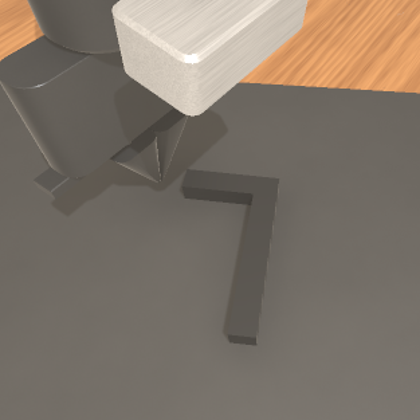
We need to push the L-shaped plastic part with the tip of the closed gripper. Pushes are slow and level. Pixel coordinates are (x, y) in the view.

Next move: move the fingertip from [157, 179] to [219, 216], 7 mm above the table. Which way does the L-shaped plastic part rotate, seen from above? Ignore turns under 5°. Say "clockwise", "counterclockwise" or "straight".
straight
